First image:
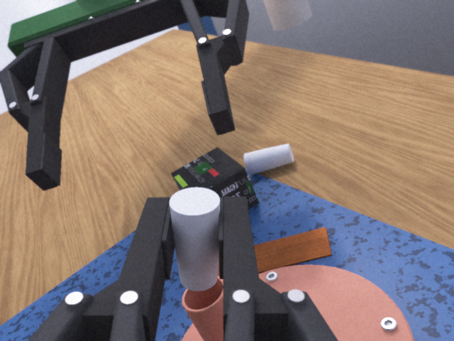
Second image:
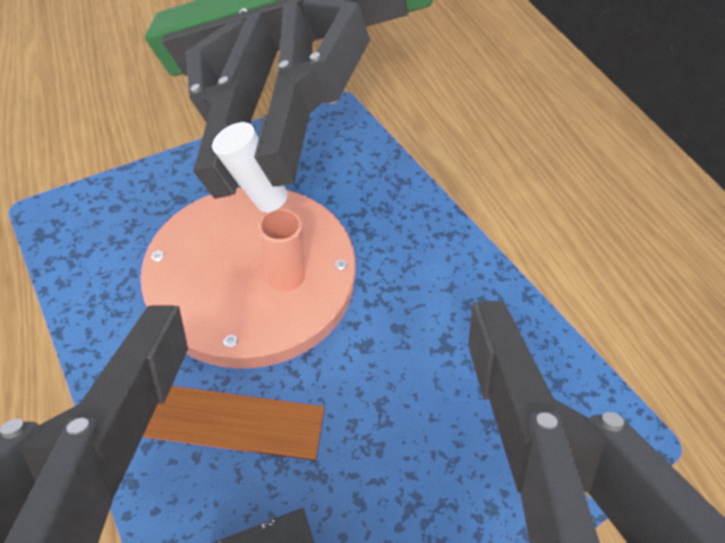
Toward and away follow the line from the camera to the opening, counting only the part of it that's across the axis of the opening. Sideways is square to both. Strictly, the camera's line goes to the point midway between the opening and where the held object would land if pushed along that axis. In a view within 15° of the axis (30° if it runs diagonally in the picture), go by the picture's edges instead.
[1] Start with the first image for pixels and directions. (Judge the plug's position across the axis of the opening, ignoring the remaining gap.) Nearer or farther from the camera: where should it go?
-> farther

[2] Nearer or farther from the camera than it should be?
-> nearer

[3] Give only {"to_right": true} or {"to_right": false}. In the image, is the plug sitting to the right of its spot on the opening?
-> {"to_right": true}

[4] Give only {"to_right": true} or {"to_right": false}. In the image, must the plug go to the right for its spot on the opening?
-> {"to_right": false}

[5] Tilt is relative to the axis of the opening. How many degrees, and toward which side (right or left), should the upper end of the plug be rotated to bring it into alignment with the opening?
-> 19° to the left

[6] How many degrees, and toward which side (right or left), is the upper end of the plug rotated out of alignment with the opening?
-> 19° to the right
